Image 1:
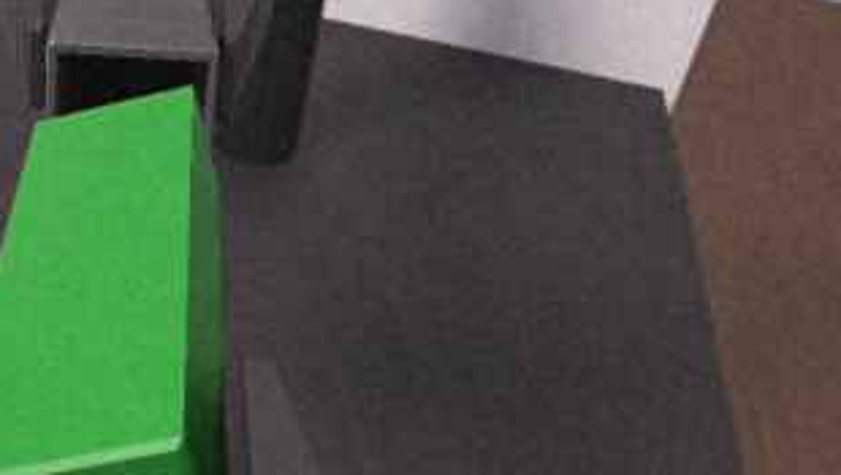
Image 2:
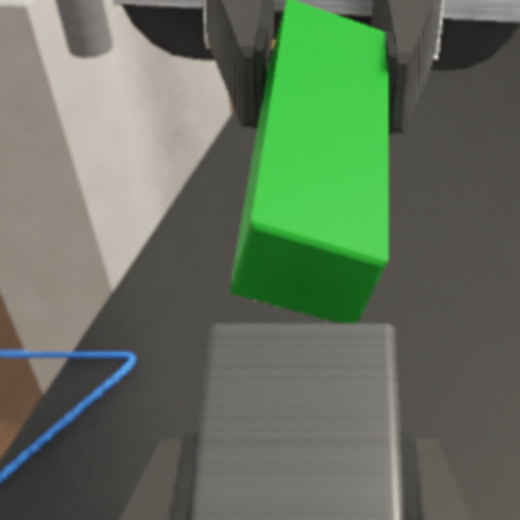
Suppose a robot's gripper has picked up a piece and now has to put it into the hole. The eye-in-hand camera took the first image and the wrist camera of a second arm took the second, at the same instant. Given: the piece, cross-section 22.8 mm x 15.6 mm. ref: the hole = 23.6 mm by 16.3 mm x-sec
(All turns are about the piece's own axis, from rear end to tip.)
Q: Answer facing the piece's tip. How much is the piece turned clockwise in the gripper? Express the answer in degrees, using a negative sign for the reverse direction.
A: 16
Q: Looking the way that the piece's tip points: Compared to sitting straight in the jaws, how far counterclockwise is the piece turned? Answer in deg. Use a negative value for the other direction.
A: 16
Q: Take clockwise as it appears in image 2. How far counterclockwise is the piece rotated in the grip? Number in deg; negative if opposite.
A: -16
